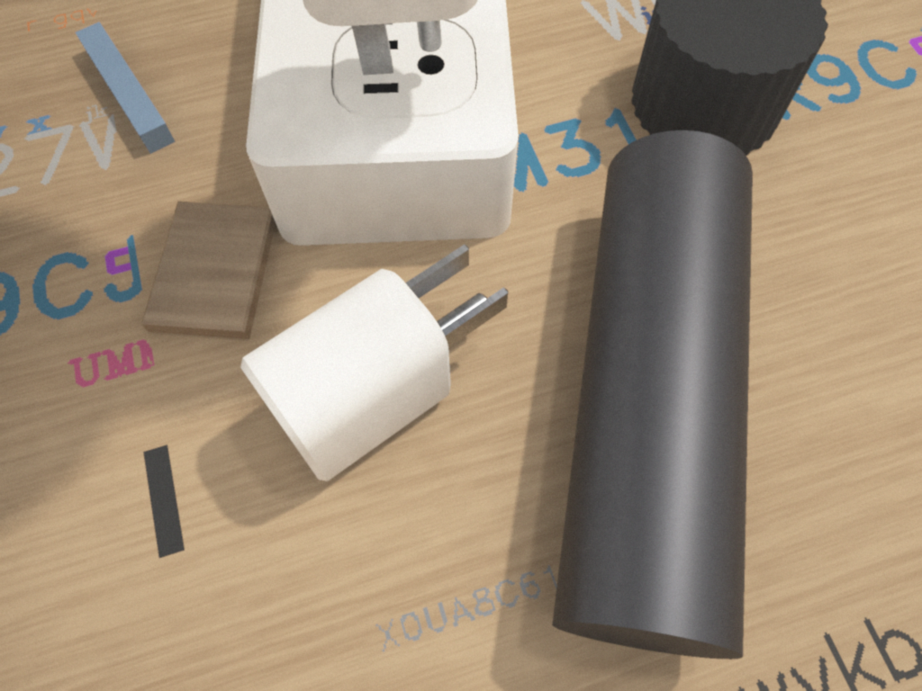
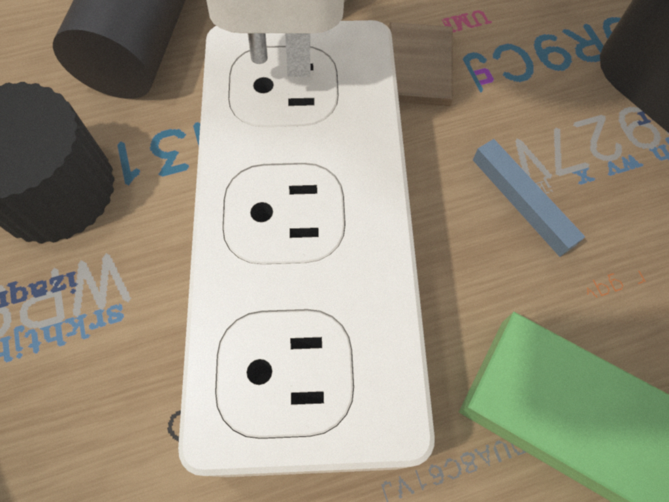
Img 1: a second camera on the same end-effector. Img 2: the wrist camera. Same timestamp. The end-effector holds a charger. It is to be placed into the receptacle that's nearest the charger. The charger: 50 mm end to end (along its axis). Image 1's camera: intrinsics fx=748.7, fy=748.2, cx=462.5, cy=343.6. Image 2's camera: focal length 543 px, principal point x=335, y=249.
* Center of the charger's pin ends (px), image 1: x=402, y=46
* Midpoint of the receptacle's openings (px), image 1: x=404, y=65
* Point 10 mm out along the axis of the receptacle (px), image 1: x=400, y=29
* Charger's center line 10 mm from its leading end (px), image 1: x=397, y=10
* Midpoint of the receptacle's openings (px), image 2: x=283, y=84
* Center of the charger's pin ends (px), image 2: x=280, y=59
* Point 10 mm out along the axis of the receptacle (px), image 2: x=280, y=60
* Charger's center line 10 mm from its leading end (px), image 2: x=278, y=29
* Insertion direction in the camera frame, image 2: [-0.01, 0.39, 0.92]
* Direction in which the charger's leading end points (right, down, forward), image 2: [-0.04, 0.48, 0.88]
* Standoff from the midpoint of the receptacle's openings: 0.77 cm
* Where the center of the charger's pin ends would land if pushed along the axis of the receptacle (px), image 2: x=282, y=78
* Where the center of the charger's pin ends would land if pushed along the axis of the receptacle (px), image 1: x=405, y=73
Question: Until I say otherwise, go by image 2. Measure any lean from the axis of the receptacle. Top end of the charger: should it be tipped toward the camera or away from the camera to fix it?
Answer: toward
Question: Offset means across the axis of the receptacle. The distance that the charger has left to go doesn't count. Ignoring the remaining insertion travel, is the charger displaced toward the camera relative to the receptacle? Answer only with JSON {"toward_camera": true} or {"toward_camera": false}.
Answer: {"toward_camera": false}
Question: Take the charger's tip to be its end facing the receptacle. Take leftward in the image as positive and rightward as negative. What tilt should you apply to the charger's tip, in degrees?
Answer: -2°
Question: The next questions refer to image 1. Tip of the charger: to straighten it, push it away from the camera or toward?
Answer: Toward
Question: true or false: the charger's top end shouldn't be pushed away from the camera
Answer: false
